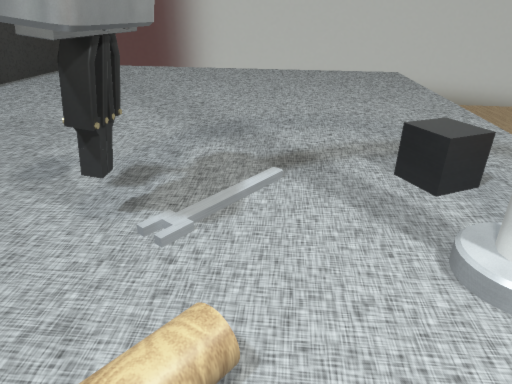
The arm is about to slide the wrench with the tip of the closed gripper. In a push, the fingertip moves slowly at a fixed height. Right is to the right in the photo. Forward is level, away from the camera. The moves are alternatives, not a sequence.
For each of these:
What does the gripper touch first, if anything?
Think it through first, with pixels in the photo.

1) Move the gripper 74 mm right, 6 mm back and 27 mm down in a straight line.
Path of the gripper's tip: (97, 172) to (186, 204)
Height above the table: 42 mm to 16 mm
Nothing is in the way.
Answer: Nothing

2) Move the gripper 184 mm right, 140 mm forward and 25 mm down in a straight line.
Path of the gripper's tip: (97, 172) to (297, 147)
Height above the table: 42 mm to 17 mm
Nothing is in the way.
Answer: Nothing
